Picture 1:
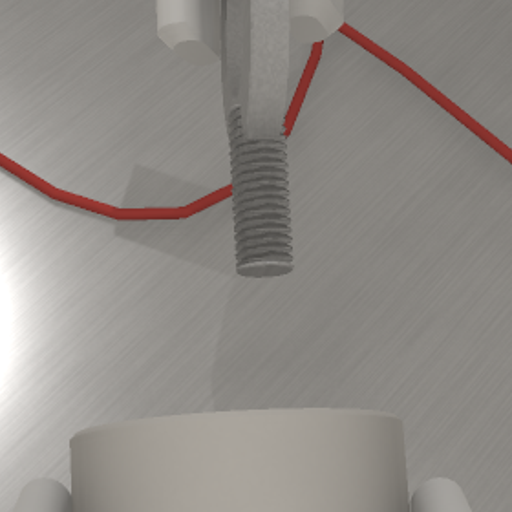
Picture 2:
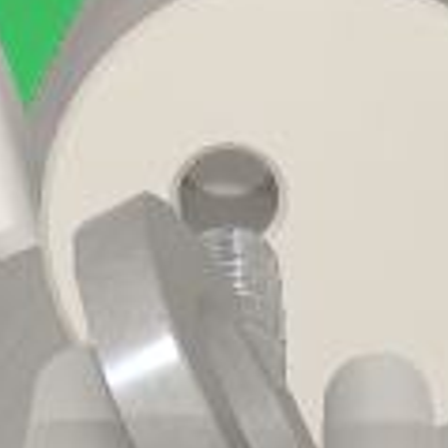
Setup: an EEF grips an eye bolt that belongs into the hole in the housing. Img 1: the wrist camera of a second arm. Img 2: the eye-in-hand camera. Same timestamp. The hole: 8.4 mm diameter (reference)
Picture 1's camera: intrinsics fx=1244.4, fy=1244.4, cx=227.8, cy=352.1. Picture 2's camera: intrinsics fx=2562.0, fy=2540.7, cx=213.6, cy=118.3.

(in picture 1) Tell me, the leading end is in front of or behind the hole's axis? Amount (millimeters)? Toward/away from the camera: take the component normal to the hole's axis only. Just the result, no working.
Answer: 0 mm
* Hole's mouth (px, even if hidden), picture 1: (274, 421)
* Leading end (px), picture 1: (265, 271)
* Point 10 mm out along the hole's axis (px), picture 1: (269, 346)
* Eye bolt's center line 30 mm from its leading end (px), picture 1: (252, 57)
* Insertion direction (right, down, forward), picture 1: [0.06, 0.99, -0.15]
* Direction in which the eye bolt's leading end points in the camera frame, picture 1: [0.05, 0.99, -0.15]
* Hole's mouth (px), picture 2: (228, 200)
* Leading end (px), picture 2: (229, 273)
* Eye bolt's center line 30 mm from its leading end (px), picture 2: (229, 415)
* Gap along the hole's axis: 20 mm
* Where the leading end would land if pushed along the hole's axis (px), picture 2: (228, 200)
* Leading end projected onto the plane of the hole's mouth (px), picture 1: (274, 421)
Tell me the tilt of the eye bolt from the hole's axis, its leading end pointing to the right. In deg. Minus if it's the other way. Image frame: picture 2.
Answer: 0
